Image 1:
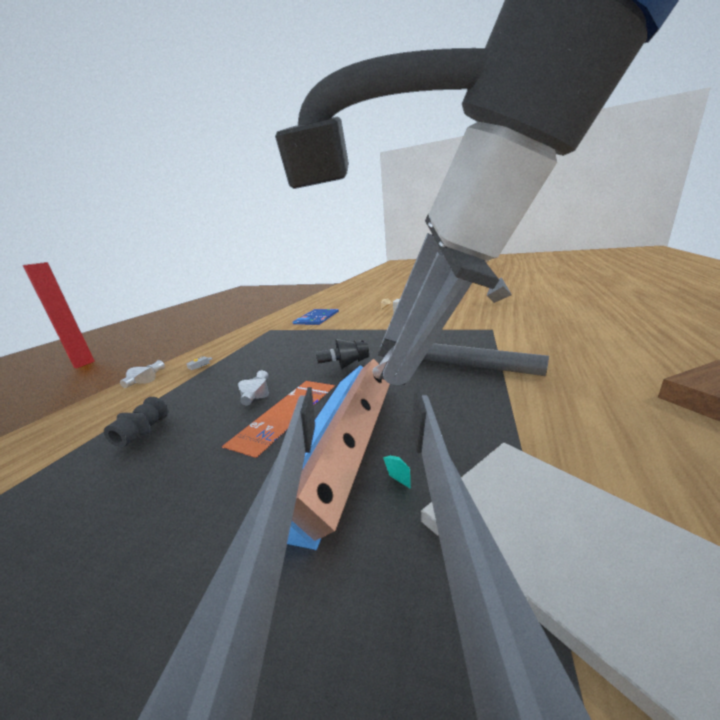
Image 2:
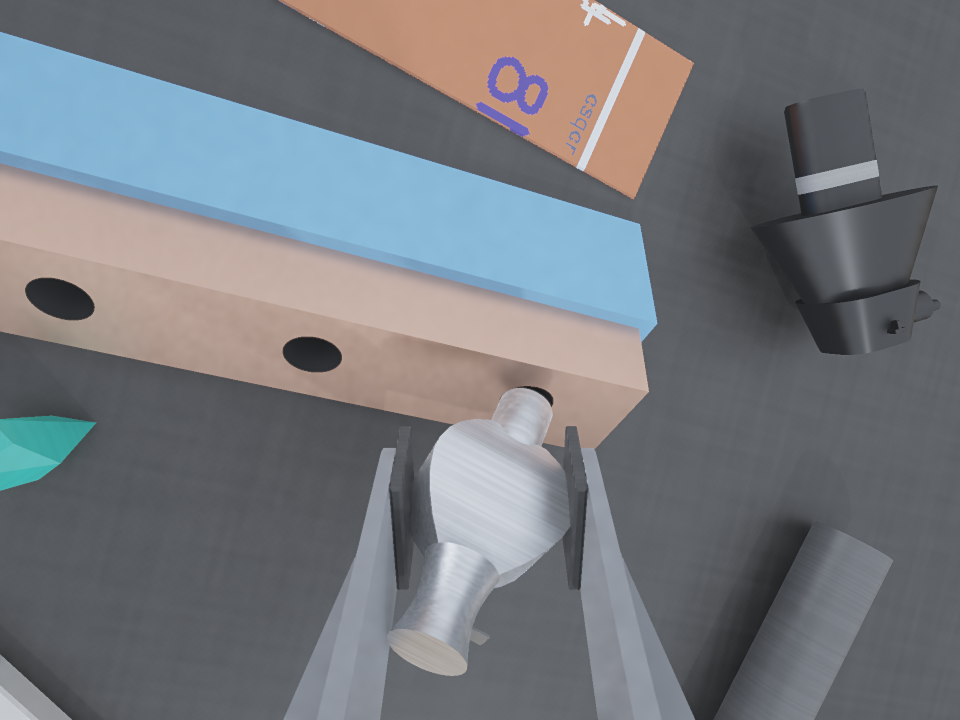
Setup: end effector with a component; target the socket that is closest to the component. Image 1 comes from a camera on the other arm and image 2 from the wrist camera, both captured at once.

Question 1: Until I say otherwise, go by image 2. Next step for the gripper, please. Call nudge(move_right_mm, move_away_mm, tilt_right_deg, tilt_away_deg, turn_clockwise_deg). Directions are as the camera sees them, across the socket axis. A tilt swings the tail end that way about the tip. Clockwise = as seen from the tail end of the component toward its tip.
nudge(-0.1, 4.7, 18, 8, 0)
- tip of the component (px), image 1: (377, 372)
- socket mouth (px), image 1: (377, 378)
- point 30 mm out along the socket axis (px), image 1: (403, 357)
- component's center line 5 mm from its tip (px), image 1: (380, 370)
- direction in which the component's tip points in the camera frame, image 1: [-0.54, 0.39, 0.74]
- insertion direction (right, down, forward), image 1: [-0.67, 0.57, 0.47]
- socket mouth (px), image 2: (526, 402)
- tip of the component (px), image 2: (526, 406)
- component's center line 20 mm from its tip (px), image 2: (492, 490)
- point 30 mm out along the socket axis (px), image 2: (531, 546)
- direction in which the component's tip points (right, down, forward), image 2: [0.33, -0.67, 0.66]
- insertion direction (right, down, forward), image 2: [0.00, -0.79, 0.61]
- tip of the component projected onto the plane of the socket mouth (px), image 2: (526, 387)
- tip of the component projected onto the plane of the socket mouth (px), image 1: (373, 375)

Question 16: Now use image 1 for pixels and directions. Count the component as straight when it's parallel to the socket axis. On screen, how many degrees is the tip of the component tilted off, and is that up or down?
5°, up

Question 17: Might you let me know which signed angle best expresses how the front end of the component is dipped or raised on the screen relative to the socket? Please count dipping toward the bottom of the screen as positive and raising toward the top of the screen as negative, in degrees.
-5°

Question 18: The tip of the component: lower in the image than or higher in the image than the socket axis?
higher

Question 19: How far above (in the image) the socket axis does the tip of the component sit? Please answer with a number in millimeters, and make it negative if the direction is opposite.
3.8
